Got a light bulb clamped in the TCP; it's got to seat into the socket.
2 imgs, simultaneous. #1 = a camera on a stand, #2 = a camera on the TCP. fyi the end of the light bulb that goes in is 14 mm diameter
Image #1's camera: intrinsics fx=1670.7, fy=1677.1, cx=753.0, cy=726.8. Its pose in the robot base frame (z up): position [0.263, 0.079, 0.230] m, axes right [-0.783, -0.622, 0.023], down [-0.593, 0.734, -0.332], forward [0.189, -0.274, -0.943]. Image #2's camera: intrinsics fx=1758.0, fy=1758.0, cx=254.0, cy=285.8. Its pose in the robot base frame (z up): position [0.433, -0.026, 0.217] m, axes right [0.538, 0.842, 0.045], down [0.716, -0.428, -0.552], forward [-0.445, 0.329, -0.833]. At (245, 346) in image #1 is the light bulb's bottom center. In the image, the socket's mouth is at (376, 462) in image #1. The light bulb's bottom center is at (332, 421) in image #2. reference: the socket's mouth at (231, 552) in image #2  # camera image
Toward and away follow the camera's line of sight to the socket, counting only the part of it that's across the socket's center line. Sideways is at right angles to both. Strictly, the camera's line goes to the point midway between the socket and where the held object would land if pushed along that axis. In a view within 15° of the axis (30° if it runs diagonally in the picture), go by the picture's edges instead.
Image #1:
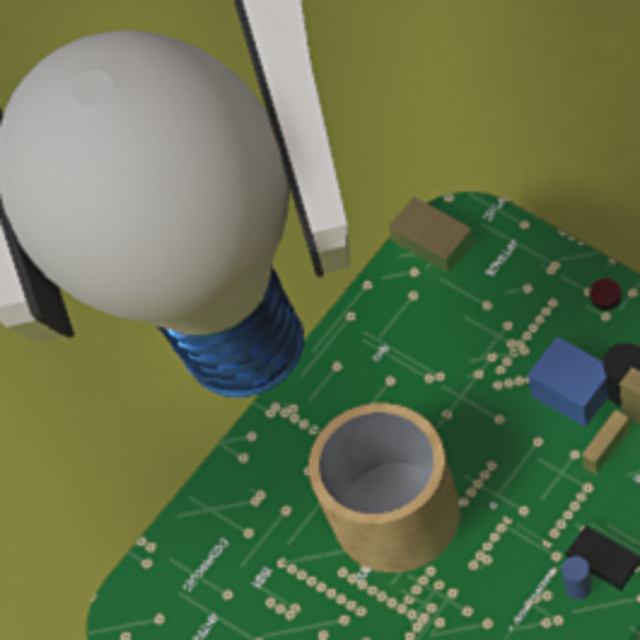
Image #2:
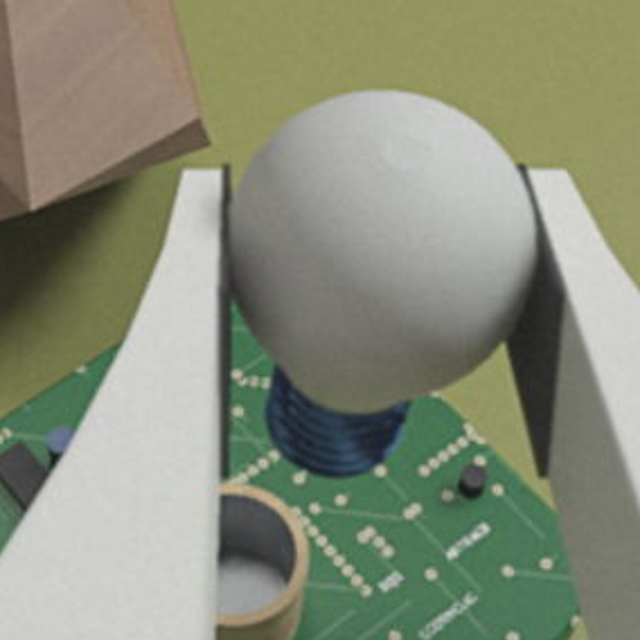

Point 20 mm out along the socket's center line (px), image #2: (238, 471)
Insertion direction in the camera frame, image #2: [-0.04, 0.55, 0.83]
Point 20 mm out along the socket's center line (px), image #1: (345, 382)
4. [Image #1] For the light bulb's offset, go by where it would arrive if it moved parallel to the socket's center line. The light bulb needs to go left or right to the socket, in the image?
Right
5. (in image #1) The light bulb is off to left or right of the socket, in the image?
Left
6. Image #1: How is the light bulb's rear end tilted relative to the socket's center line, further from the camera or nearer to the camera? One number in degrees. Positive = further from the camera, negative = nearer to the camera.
0
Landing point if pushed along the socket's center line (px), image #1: (309, 479)
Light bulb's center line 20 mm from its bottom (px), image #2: (362, 311)
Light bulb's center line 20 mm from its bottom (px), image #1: (183, 242)
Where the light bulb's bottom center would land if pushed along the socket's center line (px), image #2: (309, 556)
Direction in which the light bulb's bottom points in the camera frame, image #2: [-0.10, 0.55, 0.83]
